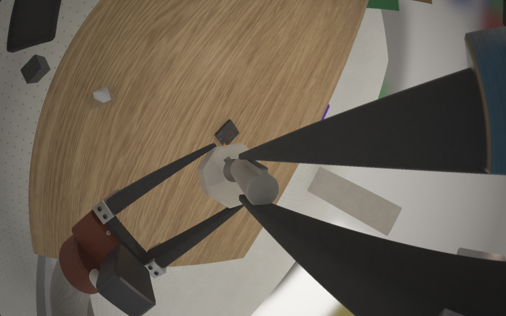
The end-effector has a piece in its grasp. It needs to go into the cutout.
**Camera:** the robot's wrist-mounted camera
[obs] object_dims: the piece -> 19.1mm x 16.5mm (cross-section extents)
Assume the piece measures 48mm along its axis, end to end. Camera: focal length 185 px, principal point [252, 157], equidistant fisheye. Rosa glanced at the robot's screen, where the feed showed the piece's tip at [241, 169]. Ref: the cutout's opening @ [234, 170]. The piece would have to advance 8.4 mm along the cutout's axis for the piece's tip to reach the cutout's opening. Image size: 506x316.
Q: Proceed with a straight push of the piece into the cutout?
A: No. Swing the piece's tail end 12 deg up in the image and 12 deg farther from the camera, pivoting on its tip. Twist it 30 deg counterclockwise, as seen from its tail end. Shift the piece 1.7 mm down in the image and 1.8 mm closer to the camera. Then slide it straight in.

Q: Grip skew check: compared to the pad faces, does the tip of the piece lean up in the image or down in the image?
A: Up

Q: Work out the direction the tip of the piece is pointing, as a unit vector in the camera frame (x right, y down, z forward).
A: [-0.27, -0.16, 0.95]

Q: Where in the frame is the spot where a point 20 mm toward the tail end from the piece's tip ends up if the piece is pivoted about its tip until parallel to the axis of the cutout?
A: [255, 170]

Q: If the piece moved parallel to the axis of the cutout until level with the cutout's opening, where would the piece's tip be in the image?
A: [236, 168]
